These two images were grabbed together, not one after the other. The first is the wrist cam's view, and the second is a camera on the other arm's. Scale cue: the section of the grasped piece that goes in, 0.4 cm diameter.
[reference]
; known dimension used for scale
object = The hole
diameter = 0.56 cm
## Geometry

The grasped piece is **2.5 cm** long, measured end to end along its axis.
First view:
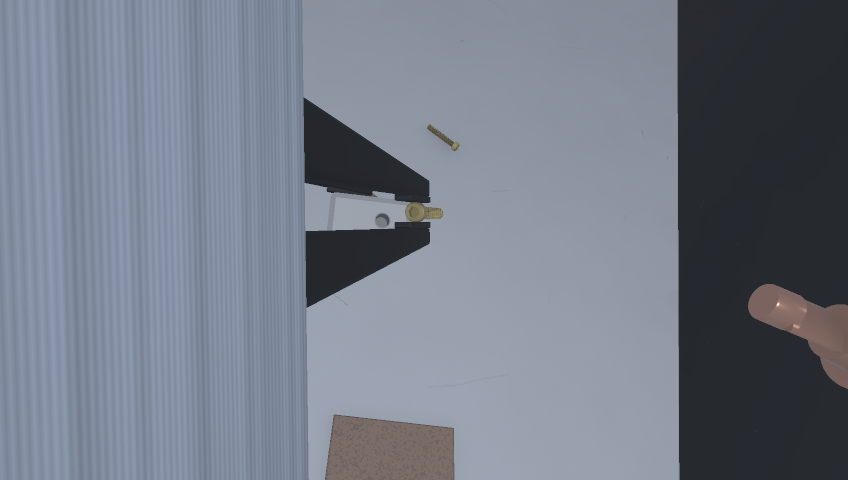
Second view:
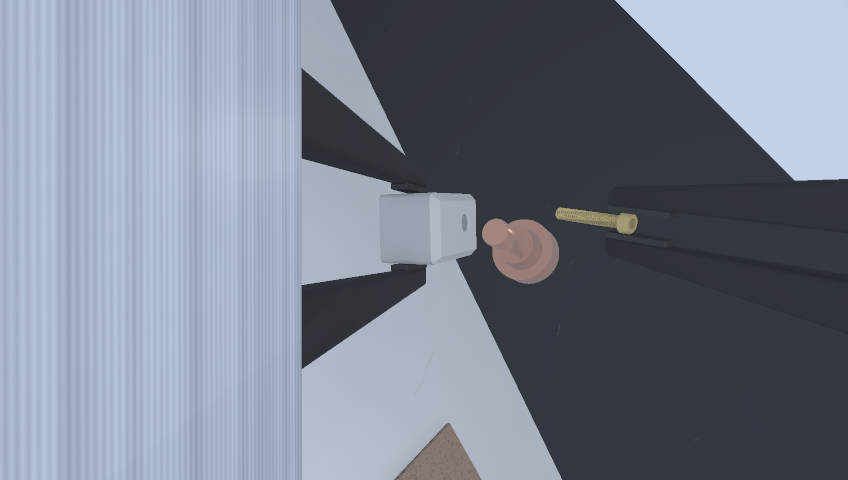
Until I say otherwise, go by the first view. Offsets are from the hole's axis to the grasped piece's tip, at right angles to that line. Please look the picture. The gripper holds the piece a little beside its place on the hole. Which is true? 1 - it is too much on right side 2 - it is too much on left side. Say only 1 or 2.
1
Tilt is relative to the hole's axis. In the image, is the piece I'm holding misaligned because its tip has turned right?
Yes
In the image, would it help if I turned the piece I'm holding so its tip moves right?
No
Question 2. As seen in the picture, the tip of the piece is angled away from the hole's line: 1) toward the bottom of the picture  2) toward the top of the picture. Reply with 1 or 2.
2
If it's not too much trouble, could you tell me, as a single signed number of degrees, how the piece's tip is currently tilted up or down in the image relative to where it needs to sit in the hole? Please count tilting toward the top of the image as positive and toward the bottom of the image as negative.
+4.5°
